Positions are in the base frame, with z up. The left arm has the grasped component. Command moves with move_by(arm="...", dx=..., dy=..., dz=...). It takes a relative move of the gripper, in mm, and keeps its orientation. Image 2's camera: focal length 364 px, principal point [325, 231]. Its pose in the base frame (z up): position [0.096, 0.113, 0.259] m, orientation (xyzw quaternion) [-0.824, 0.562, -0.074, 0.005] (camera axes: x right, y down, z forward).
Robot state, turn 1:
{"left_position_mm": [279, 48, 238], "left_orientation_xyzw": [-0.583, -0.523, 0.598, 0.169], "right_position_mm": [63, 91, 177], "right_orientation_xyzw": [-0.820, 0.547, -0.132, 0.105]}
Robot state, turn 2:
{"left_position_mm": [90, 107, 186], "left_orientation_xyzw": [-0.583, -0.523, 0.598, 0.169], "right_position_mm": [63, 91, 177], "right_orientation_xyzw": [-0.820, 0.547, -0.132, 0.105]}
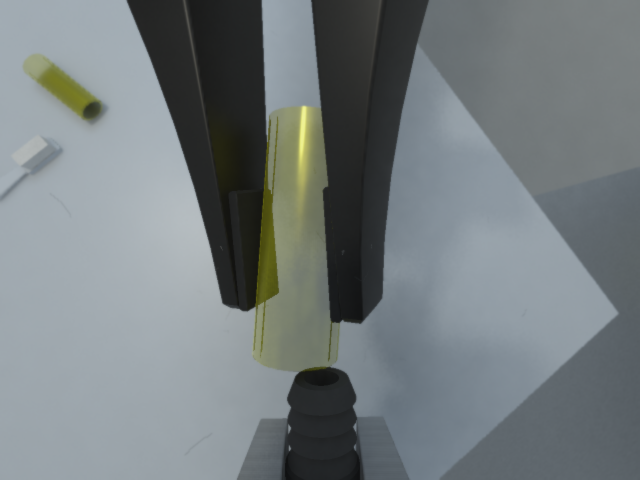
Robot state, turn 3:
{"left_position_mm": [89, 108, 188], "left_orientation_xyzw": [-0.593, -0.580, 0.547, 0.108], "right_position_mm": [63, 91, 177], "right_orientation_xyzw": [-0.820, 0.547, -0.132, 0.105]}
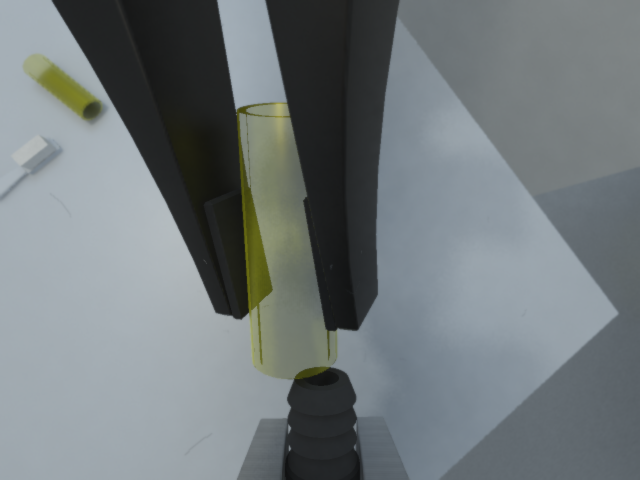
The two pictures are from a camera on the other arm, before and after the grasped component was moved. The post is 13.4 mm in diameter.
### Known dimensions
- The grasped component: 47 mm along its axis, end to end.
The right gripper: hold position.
move_by(arm="right", dx=0, dy=0, dz=0)
